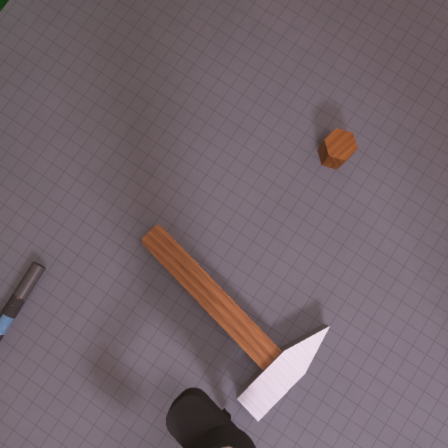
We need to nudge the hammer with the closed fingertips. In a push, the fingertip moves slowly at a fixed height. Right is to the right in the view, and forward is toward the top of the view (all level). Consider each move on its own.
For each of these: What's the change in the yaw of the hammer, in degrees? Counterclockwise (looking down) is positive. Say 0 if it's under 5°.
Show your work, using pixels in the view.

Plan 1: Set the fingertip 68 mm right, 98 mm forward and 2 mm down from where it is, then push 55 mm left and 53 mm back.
Center of mass: (272, 365)
Path: (286, 320) to (237, 369)
Looking along the push, its line passes 22 mm right of the center of mass.
Pushing on the right turns it counterclockwise.
Answer: 44

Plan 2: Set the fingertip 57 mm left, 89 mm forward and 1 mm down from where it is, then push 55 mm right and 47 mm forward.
Center of mass: (272, 365)
Path: (172, 329) to (223, 285)
Looking along the push, its line passes 99 mm left of the center of mass.
Pushing on the left turns it clockwise.
Answer: -19

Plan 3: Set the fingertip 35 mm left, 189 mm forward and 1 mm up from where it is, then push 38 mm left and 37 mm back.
Center of mass: (272, 365)
Path: (193, 237) to (159, 270)
Looking along the push, its line passes 159 mm right of the center of mass.
Pushing on the right turns it counterclockwise.
Answer: 14
